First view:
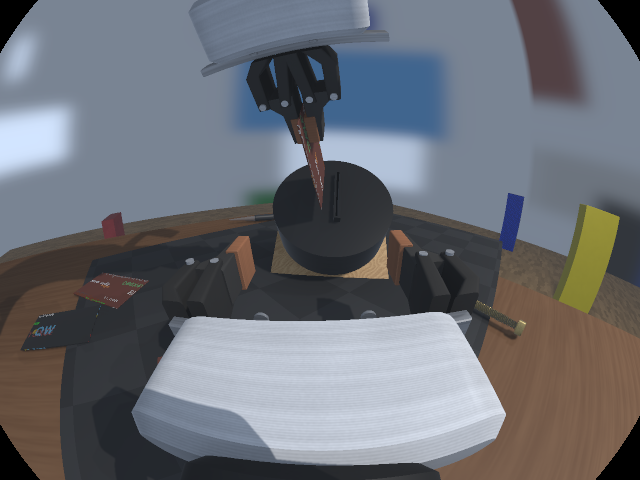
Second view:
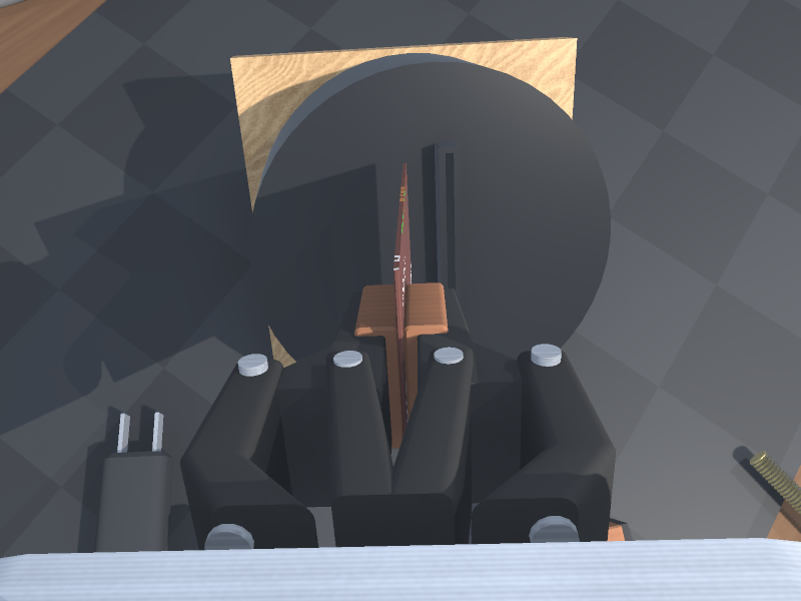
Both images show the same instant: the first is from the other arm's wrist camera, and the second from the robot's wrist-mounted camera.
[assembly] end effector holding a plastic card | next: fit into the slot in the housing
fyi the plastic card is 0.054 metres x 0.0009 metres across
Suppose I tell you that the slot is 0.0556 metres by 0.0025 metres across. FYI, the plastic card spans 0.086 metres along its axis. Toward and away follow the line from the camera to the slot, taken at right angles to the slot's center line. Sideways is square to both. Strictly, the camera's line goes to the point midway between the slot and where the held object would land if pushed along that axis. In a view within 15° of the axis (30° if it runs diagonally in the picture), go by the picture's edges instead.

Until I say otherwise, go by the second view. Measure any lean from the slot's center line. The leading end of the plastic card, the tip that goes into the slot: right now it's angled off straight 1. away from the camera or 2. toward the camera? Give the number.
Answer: 1
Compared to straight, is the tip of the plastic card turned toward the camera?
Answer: No
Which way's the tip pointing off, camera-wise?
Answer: Away from the camera.
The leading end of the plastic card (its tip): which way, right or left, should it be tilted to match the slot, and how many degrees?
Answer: Left, 8°
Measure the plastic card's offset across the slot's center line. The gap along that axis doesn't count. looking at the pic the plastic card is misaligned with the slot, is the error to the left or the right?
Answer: to the left
